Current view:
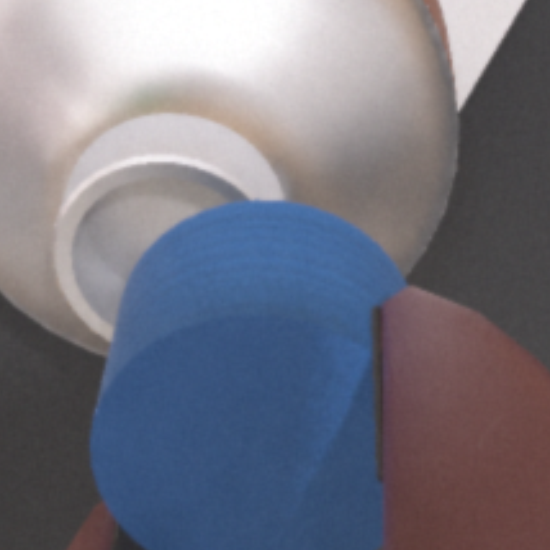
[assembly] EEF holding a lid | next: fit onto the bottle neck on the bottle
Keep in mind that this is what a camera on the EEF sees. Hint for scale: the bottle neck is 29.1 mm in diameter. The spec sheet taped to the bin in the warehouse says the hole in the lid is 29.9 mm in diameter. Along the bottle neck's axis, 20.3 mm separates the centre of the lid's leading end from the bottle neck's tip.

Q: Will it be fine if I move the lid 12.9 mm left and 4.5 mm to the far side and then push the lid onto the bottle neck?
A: Yes. It's already straight, so go ahead.
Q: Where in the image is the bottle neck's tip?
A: x=167, y=263
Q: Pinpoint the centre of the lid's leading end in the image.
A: x=267, y=332
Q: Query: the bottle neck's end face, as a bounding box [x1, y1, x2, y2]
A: [54, 162, 278, 357]
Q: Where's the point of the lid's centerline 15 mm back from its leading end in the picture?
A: x=262, y=407
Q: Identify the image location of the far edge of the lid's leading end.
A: x=249, y=451
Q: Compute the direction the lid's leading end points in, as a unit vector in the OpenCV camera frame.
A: [0.00, -0.57, 0.82]
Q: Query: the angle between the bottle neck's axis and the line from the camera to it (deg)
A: 30 degrees
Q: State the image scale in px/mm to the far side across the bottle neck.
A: 7.0
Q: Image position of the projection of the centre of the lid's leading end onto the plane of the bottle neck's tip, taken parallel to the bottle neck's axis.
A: x=274, y=246
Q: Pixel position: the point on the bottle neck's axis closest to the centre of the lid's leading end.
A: x=150, y=350
